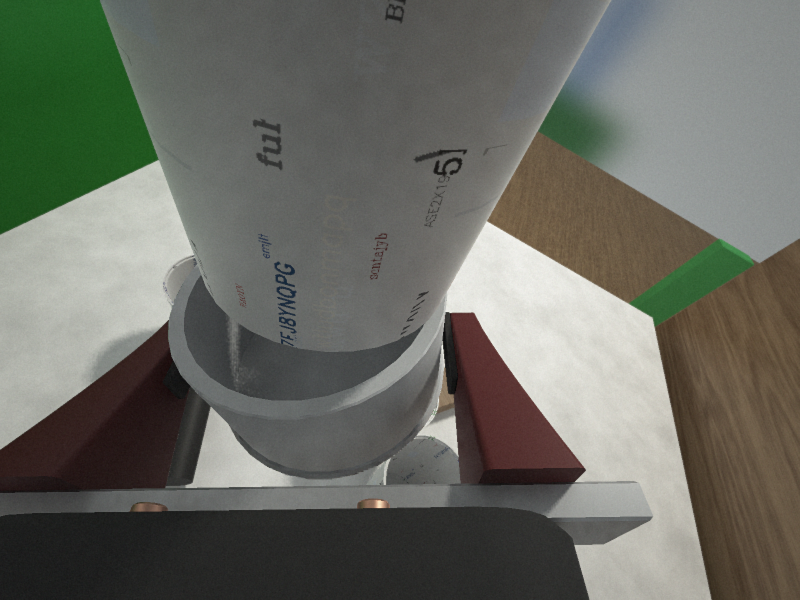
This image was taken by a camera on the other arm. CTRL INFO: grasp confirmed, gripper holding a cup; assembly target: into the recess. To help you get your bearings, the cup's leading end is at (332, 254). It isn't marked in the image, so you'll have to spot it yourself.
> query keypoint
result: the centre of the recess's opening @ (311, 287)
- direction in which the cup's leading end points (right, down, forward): [-0.21, 0.68, 0.70]
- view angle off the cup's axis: 50 degrees
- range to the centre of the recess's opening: 9.1 cm
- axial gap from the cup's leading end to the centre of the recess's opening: 7.6 mm
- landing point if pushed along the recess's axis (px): (337, 277)
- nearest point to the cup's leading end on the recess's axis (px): (304, 264)
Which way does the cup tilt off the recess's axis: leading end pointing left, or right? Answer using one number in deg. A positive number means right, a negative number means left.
-14
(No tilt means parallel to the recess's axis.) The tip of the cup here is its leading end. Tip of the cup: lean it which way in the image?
Right
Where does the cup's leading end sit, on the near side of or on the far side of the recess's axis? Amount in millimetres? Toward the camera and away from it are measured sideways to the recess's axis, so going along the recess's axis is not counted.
1.0 mm to the far side
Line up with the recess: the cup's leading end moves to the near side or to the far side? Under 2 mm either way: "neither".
neither
